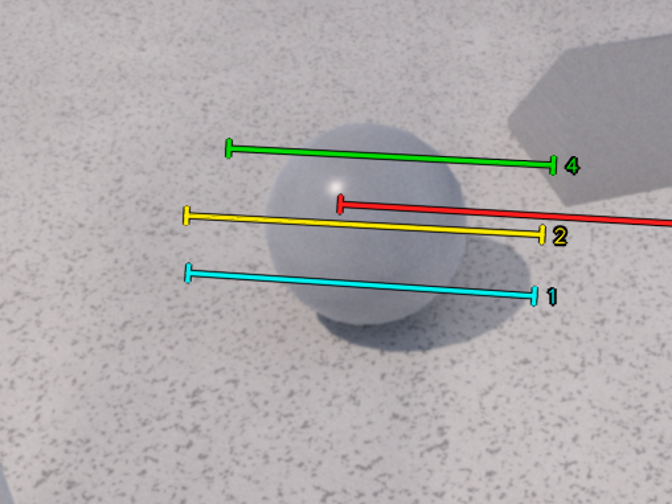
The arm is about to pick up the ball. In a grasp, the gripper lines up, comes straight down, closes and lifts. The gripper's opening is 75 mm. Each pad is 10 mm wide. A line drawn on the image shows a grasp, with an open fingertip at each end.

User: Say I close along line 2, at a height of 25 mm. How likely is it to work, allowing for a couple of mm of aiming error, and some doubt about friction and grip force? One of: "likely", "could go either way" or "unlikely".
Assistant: likely
